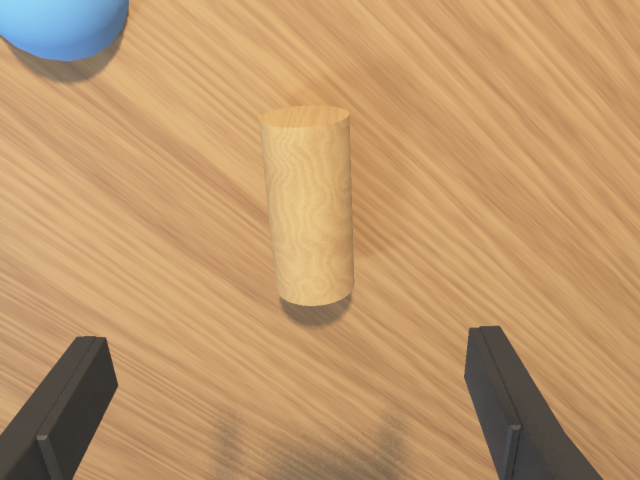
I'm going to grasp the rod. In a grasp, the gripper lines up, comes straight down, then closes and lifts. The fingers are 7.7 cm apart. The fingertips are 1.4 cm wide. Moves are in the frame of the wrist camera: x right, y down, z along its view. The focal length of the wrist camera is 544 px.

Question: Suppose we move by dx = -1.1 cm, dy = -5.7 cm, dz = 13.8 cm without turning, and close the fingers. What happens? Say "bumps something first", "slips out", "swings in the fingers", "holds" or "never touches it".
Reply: holds
